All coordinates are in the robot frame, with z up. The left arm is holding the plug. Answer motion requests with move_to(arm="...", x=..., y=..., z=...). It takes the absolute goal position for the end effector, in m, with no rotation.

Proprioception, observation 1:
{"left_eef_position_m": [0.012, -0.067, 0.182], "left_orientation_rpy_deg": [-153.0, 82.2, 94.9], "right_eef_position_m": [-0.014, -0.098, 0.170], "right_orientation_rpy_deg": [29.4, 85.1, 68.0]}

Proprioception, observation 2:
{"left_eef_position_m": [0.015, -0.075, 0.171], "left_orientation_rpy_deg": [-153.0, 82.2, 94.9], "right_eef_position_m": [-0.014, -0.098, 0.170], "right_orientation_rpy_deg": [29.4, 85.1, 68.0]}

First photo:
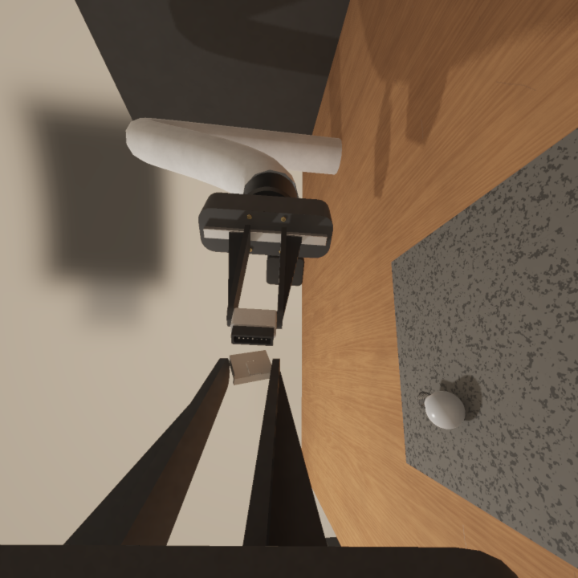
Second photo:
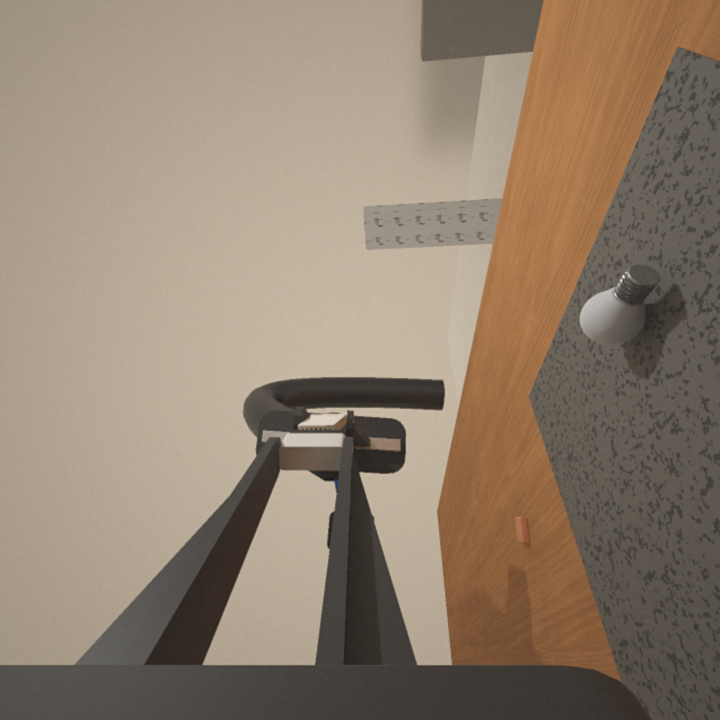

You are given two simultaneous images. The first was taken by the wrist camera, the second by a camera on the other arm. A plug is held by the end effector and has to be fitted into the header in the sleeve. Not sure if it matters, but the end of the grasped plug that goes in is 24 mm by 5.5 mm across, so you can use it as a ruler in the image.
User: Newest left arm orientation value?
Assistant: [-153.0, 82.2, 94.9]
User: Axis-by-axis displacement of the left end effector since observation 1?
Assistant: [0.003, -0.008, -0.011]
